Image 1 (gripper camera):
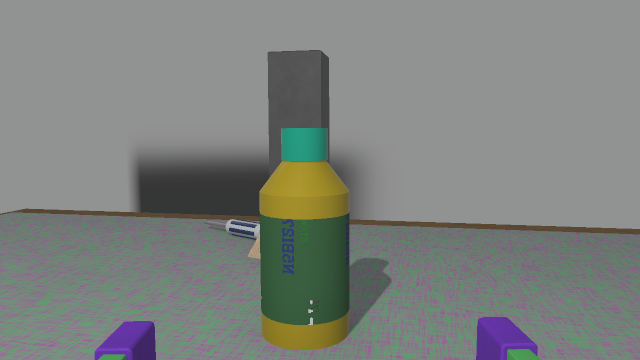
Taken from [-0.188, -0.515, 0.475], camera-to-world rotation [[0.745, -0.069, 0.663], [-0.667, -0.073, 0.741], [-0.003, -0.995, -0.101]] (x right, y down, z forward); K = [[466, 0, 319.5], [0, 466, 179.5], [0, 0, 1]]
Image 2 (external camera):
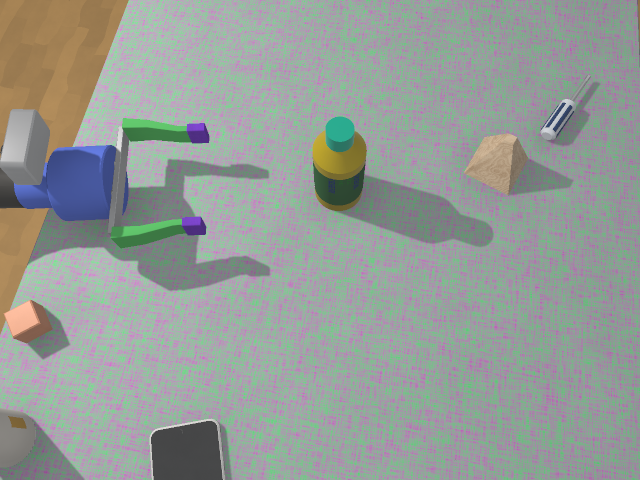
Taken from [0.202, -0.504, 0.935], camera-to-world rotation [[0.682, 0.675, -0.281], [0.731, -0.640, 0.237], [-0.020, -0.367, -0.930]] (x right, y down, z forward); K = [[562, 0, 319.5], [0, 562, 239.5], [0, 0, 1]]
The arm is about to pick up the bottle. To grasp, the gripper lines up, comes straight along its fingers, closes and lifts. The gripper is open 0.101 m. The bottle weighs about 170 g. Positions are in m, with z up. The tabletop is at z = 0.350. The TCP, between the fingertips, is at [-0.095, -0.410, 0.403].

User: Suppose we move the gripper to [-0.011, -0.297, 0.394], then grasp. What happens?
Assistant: It's held firmly, and lifts cleanly.

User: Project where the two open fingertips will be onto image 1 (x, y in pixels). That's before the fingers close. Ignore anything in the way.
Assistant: [216, 264] and [380, 262]

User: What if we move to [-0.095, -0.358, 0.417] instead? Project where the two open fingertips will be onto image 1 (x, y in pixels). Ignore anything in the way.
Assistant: [101, 280] and [357, 277]

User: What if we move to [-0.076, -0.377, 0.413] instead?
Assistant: [170, 290] and [427, 287]

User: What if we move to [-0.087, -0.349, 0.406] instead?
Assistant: [117, 295] and [356, 293]

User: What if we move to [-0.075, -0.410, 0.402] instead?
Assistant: [214, 344] and [506, 340]

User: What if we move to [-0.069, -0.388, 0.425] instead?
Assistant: [198, 264] and [461, 261]
